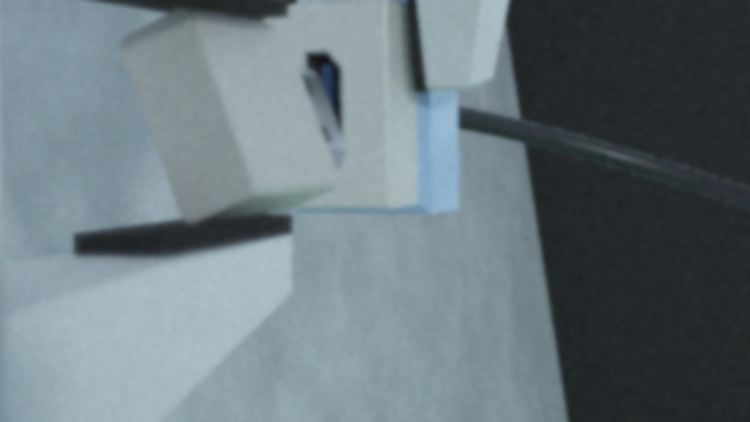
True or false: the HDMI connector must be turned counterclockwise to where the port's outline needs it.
False
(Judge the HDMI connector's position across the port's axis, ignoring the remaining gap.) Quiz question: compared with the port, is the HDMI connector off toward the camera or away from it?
Toward it
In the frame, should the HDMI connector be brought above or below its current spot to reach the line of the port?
Above
